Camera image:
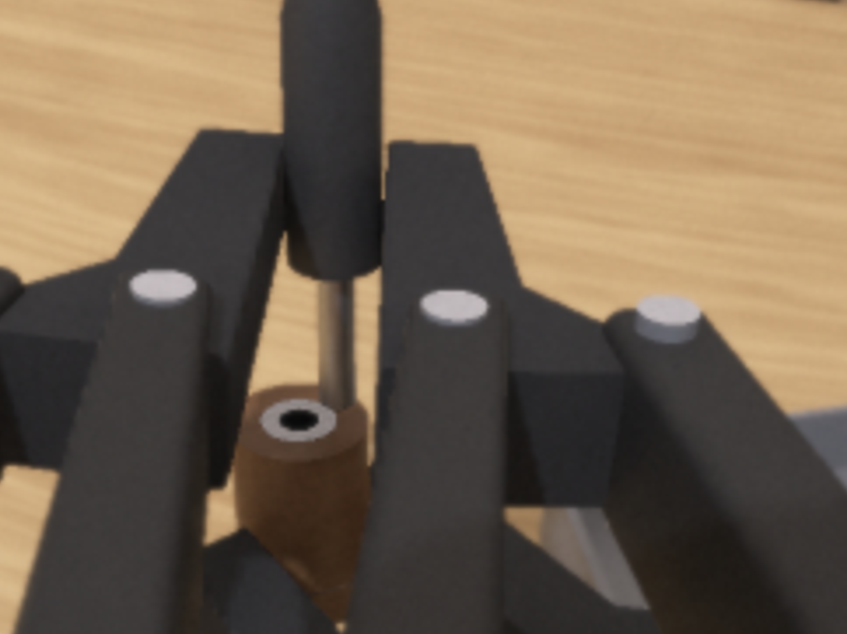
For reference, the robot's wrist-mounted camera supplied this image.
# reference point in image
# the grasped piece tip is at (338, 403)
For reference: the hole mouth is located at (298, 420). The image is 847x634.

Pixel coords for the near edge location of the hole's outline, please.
(298, 431)
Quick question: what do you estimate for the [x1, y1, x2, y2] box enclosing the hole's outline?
[278, 409, 319, 431]
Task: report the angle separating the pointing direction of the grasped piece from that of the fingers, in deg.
88
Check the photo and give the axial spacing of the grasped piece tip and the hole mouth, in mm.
2
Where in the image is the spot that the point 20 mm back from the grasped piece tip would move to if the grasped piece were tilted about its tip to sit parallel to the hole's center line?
(334, 241)
